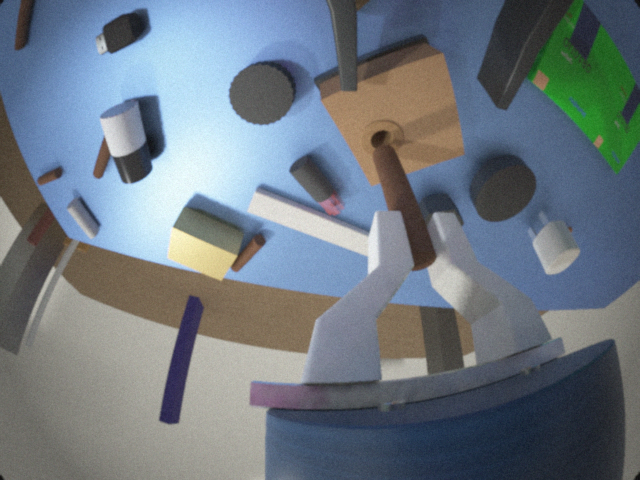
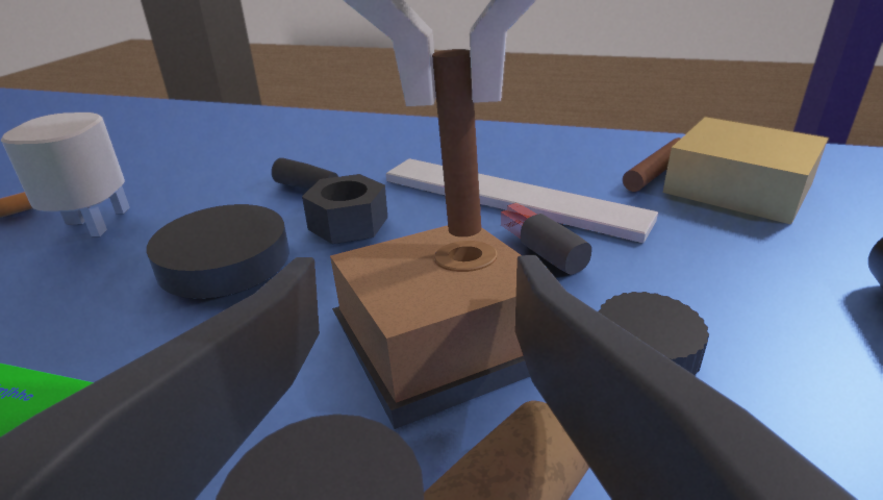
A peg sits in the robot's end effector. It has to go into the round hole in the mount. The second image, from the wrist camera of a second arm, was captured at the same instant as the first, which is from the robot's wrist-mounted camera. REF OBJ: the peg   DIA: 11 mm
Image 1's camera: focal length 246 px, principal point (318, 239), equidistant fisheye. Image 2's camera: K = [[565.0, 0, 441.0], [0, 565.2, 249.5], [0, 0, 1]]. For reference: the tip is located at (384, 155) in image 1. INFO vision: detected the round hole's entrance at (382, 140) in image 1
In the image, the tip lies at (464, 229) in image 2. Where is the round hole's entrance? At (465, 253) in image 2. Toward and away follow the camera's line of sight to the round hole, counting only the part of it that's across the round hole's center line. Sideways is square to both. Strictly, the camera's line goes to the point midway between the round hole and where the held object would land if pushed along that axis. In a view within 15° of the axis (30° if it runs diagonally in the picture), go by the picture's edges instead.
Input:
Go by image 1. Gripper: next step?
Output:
Swing the peg's tail end 3° farther from the camera, pivoting on its tip. Move the peg 1.4 mm right and 2.8 mm closer to the camera. Then push it straight in.
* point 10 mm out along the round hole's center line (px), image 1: (386, 152)
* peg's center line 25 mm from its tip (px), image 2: (459, 157)
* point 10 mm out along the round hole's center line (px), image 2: (463, 226)
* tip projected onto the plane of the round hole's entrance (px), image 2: (466, 249)
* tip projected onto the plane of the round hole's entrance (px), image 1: (381, 145)
